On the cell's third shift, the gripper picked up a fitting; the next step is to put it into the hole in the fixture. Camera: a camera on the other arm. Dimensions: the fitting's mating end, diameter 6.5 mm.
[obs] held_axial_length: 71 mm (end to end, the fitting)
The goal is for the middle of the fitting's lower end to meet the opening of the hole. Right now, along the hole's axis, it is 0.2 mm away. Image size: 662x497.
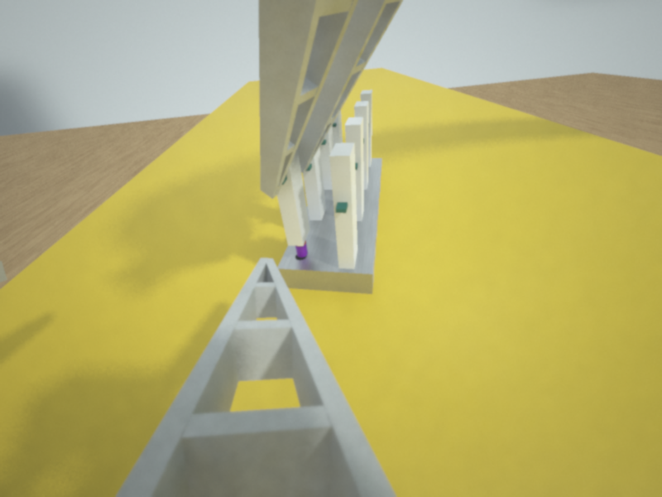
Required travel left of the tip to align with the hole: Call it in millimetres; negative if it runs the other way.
+1.1

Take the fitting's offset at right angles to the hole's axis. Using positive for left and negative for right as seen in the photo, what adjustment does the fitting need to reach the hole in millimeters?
+1.1 mm

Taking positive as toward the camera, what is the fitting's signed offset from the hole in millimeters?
-2.0 mm

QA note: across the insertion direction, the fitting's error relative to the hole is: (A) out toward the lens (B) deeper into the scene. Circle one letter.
B
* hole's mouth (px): (300, 256)
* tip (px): (302, 253)
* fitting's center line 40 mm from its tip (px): (290, 189)
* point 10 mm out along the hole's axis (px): (298, 242)
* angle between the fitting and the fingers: 33°
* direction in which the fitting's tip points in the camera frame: [0.08, 0.79, 0.61]
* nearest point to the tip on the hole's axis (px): (300, 256)
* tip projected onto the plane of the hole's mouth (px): (302, 254)
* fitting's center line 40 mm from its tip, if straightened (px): (290, 189)
